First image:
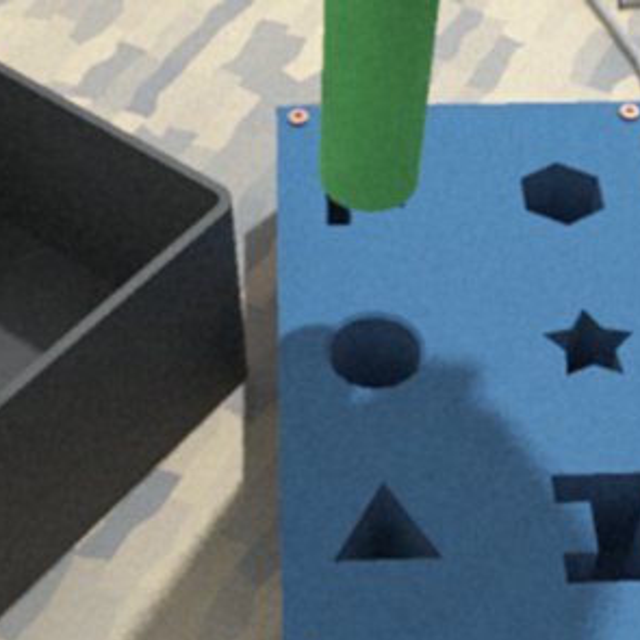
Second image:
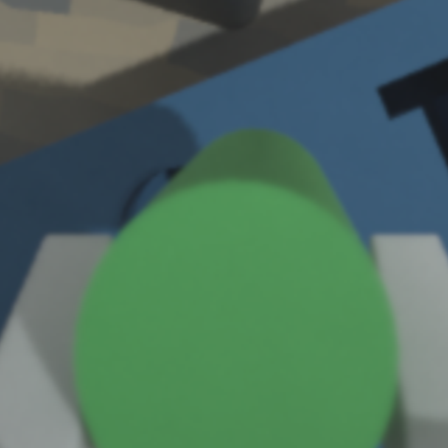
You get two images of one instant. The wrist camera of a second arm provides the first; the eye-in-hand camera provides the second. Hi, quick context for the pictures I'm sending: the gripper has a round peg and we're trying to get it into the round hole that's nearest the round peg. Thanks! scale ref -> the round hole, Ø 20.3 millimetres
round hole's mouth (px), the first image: [374, 349]
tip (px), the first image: [368, 175]
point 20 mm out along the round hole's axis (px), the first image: [376, 284]
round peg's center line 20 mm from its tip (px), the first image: [374, 94]
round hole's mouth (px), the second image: [181, 233]
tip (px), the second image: [254, 207]
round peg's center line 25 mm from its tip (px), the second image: [251, 232]
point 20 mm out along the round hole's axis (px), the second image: [173, 244]
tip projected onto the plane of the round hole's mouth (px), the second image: [252, 194]
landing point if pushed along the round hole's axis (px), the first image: [366, 305]
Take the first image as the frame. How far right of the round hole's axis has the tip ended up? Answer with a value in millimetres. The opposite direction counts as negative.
-2.1
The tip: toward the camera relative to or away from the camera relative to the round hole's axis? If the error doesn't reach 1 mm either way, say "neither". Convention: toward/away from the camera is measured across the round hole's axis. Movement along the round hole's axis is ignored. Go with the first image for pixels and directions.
away
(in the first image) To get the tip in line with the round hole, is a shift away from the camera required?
no
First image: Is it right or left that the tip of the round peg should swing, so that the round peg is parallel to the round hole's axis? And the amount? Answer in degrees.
right, 2 degrees
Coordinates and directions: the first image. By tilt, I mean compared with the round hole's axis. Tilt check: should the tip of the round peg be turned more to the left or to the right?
right
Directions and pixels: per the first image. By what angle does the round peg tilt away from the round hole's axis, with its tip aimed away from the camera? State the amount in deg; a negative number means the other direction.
+2
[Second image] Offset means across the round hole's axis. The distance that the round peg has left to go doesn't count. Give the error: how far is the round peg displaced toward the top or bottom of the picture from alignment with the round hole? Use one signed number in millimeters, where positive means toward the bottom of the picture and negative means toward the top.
-5.9 mm
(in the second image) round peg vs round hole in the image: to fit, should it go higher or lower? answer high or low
low
